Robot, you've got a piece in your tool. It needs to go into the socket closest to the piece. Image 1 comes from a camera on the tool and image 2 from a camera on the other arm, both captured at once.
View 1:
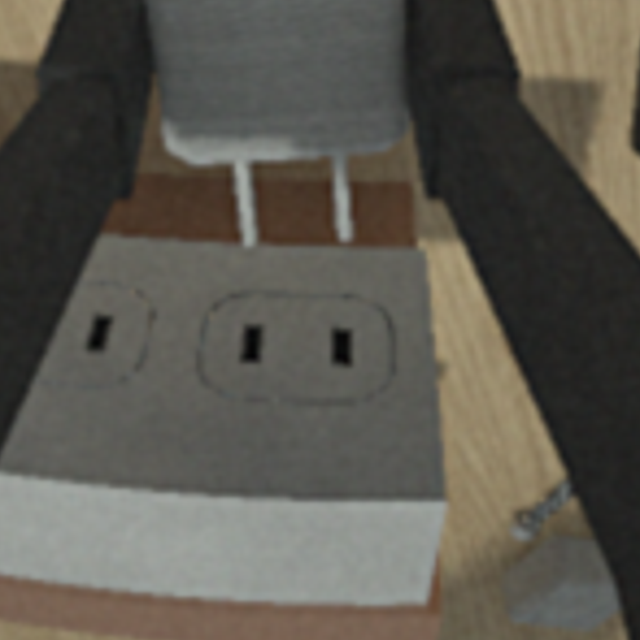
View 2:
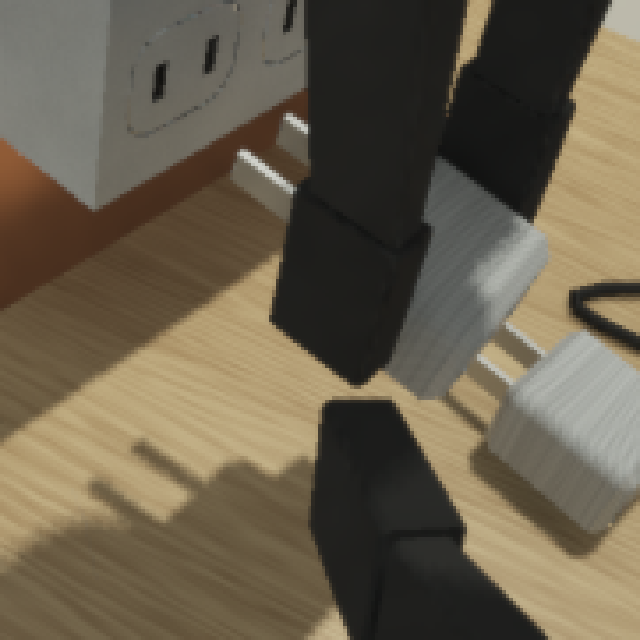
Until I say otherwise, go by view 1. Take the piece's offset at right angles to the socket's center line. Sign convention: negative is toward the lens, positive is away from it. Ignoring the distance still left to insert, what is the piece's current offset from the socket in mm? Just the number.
5.7
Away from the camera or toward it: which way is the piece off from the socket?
away
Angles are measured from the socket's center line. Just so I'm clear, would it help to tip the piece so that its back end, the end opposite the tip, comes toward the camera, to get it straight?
Yes
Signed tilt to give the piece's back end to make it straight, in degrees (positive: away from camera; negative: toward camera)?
-8.2°
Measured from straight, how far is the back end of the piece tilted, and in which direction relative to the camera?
8.2°, away from the camera
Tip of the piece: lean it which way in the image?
Left
